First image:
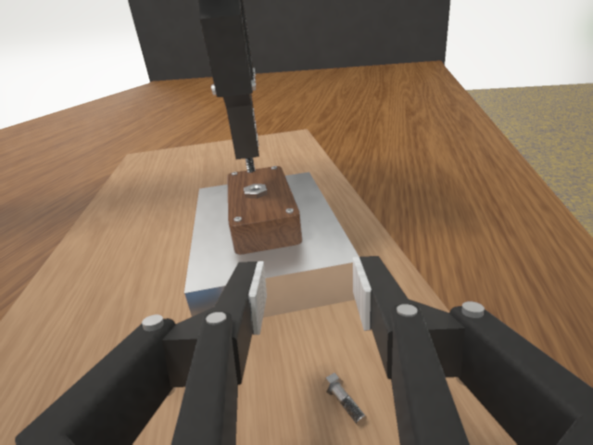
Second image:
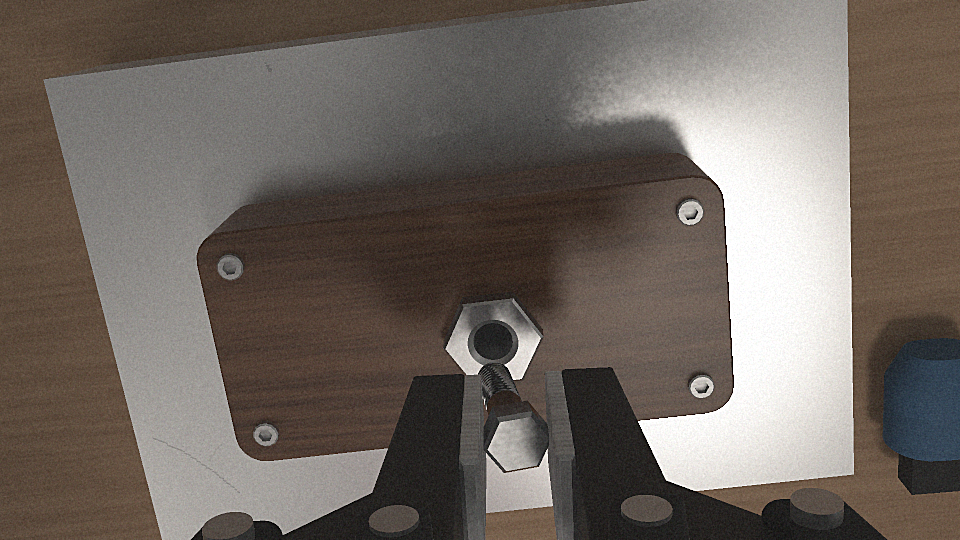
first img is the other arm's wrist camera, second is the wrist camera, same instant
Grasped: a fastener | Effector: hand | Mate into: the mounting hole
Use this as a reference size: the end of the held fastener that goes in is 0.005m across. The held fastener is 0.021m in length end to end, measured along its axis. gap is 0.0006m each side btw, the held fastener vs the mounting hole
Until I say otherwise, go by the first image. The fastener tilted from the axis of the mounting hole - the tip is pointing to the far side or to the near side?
Far side

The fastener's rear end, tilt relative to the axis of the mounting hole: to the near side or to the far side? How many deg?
Near side, 8°
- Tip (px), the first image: [251, 171]
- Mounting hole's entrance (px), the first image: [255, 188]
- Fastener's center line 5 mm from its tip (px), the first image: [250, 164]
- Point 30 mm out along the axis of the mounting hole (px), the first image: [247, 141]
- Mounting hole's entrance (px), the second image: [493, 343]
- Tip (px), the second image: [493, 377]
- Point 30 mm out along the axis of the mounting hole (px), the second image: [493, 431]
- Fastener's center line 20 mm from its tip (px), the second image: [516, 439]
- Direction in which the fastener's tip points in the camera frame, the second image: [-0.13, -0.28, 0.95]
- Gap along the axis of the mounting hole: 11.5 mm
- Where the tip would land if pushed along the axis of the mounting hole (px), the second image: [493, 347]
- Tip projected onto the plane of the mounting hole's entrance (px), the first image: [254, 188]

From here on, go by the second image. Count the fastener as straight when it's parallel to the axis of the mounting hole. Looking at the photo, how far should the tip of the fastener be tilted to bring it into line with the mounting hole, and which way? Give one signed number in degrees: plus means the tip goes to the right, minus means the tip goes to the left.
8°

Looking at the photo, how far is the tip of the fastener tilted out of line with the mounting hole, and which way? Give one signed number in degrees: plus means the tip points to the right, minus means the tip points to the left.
-8°
